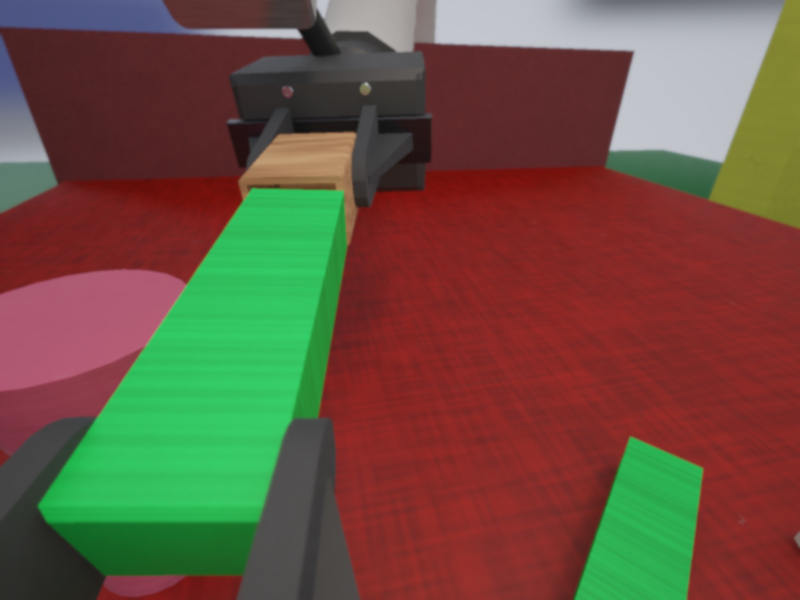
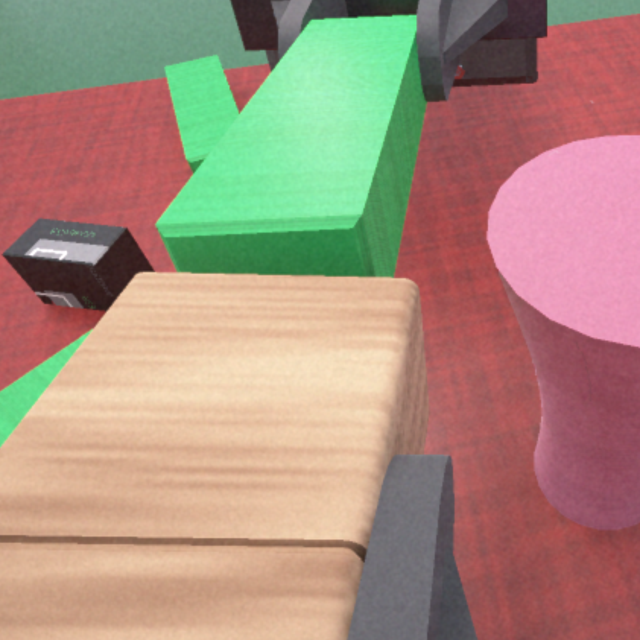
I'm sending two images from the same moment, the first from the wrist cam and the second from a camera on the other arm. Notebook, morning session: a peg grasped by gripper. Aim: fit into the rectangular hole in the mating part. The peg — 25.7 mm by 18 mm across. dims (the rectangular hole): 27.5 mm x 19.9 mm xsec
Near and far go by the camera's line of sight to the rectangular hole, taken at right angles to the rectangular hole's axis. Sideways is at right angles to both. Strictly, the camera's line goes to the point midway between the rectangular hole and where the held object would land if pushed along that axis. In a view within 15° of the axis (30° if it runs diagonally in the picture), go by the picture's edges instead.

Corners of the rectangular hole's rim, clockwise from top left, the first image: (246, 184), (335, 182), (343, 240), (261, 241)
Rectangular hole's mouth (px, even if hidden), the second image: (294, 353)
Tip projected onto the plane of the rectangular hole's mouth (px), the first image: (308, 203)
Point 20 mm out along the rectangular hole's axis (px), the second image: (332, 257)
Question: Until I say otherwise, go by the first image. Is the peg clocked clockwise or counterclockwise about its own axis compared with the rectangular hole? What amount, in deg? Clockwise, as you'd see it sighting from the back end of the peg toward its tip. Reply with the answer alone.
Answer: Clockwise, 4°
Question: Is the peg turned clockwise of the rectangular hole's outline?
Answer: Yes.
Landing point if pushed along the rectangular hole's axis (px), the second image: (251, 332)
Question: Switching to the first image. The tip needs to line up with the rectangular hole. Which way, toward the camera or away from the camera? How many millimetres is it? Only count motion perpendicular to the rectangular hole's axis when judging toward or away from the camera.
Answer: Away, 5.4 mm
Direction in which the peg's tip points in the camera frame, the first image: [-0.01, -0.61, 0.79]
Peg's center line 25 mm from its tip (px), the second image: (316, 187)
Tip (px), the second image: (275, 282)
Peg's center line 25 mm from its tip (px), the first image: (285, 262)
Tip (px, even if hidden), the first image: (302, 217)
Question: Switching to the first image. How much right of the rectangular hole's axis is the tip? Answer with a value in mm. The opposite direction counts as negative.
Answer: 1.9
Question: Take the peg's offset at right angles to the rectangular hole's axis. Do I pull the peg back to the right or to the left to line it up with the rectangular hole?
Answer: left
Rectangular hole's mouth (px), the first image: (296, 213)
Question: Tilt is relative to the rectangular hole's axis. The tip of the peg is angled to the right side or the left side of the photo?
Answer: It is angled to the left side.
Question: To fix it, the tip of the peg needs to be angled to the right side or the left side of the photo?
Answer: It needs to be angled to the right side.
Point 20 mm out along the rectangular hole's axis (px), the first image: (281, 245)
